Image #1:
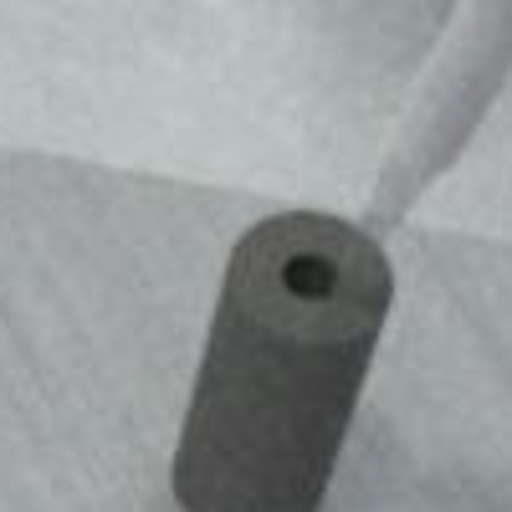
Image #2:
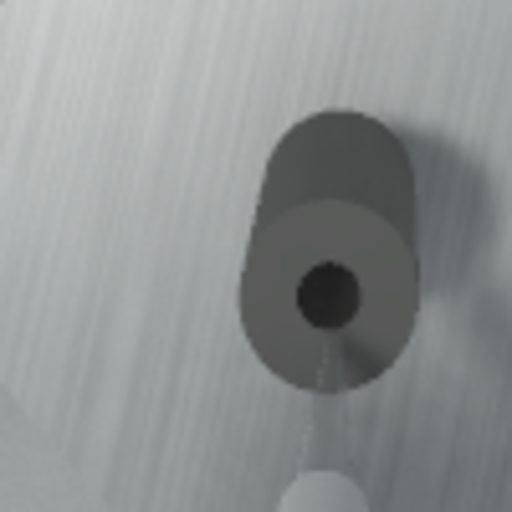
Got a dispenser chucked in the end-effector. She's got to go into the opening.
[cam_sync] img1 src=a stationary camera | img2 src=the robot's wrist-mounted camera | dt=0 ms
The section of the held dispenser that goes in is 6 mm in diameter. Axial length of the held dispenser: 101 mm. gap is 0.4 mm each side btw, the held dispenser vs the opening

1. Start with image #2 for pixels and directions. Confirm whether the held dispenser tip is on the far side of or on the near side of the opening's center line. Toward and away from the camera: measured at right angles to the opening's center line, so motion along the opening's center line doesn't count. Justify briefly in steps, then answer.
Image #2: leading end at (333, 339), opening at (329, 296)
Image #1: leading end at (338, 290), opening at (311, 276)
Let g be the gap along the axis, d the offset away from image #2's camera, and s the offset to the right in image #2
s ≈ 0.9 mm
In image #2 it looks 3.9 mm out along the axis: 0.29 g + 0.96 d - 0.01 s = 3.9
In image #1 it looks -0.7 mm out along the axis: 0.64 g - 0.51 d + 0.57 s = -0.7
Solving: g = 1.1 mm, d = 3.7 mm
Final answer: Far side

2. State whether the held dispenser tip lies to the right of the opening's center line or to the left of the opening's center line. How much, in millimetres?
Right, 0.9 mm

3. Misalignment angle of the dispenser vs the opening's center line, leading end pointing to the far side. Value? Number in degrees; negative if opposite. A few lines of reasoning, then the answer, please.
If it were straight, the dispenser would be seen about 18° from end-on
It's seen about 27° from end-on
Its tail end leans 27 - 18 = 9° to the far side, so its leading end points to the near side
Final answer: -9
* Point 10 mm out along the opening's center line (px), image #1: (328, 220)
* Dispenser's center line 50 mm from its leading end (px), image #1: (486, 35)
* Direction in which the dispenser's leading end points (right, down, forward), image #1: [-0.12, 0.38, 0.92]
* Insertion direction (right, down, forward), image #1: [-0.03, 0.49, 0.87]
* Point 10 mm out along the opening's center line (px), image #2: (326, 329)
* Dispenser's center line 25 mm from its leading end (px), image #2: (325, 478)
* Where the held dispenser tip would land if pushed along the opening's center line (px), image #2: (334, 335)
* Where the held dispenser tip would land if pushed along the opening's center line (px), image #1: (336, 297)
